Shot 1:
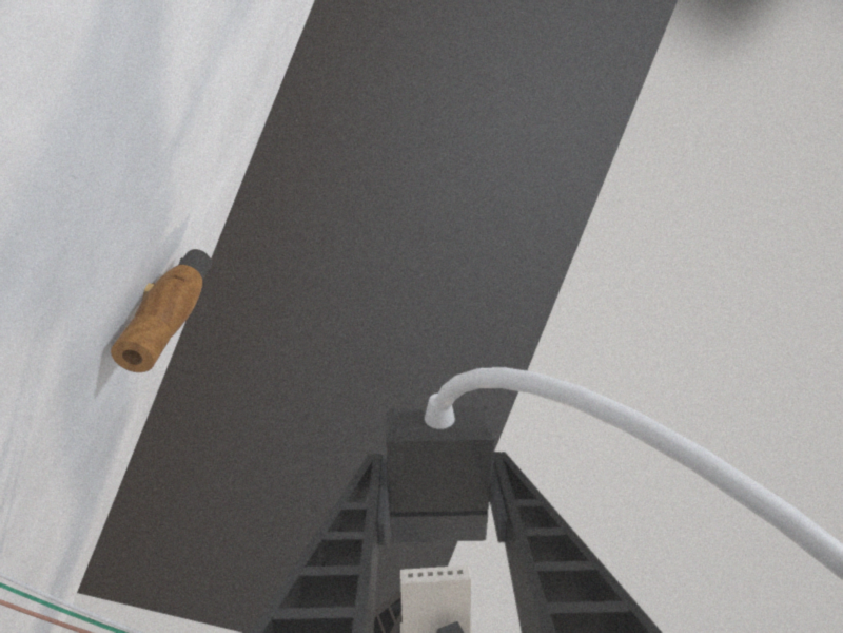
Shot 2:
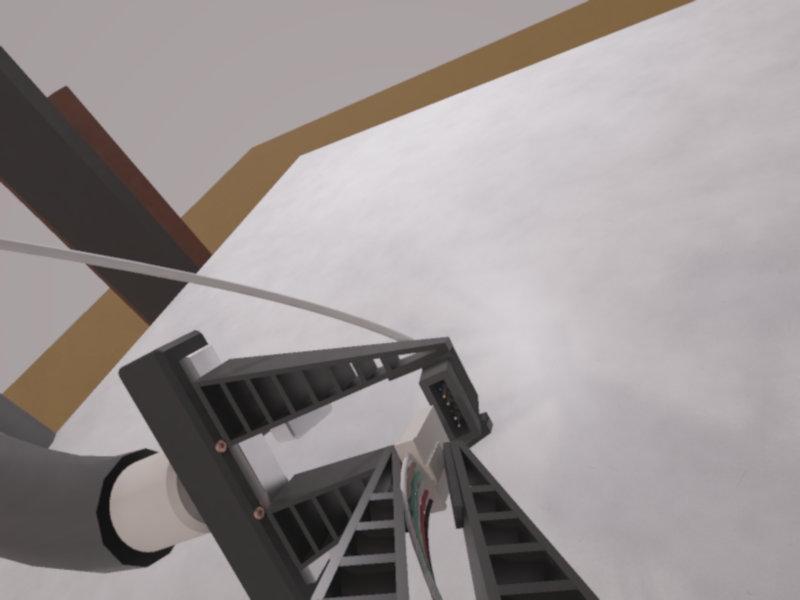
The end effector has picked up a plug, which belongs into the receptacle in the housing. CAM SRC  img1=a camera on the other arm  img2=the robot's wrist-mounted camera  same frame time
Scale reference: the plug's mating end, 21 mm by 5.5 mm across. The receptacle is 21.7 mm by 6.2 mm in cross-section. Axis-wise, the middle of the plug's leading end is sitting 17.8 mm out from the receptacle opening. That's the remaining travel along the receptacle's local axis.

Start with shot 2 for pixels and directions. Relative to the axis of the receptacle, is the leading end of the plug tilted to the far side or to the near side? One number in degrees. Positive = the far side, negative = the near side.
-5
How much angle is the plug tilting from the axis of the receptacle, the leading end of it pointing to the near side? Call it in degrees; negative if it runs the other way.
5
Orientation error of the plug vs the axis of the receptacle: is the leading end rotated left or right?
Right
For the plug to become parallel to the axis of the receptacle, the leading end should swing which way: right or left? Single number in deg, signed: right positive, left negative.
-9
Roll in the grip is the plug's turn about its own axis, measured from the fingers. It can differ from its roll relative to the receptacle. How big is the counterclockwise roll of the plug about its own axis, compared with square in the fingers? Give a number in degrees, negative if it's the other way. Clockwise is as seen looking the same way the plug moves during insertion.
22
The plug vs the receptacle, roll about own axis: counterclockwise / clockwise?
Clockwise
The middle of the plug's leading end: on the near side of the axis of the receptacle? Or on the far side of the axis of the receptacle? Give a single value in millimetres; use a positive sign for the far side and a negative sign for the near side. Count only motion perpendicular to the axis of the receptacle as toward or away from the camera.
2
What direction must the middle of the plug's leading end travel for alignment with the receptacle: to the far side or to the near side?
Near side
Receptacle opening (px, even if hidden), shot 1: x=437, y=524
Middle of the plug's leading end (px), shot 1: x=435, y=573
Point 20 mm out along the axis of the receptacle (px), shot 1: x=436, y=567
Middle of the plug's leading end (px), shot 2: x=438, y=436
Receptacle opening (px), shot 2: x=449, y=409
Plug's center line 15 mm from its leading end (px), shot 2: x=427, y=460
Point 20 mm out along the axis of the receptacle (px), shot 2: x=447, y=433
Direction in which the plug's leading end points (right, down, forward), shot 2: [0.29, -0.24, 0.93]
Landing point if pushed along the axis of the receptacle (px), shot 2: x=441, y=414
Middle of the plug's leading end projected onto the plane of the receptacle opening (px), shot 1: x=436, y=535
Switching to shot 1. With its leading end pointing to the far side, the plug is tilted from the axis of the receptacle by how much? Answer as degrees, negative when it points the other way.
10
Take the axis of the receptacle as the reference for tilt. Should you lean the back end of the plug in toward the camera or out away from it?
away
